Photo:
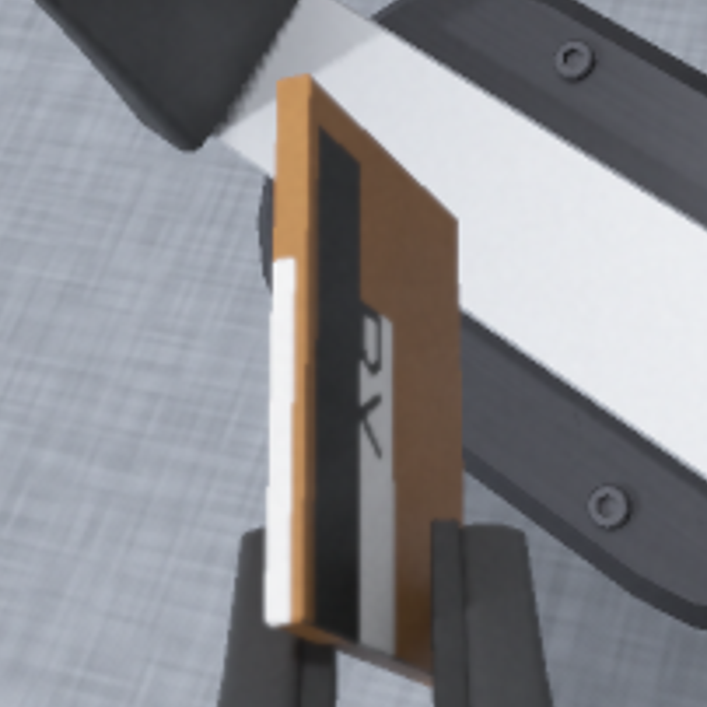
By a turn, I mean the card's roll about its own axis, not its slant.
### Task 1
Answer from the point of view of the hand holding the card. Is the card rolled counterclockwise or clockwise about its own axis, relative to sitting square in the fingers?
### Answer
Counterclockwise
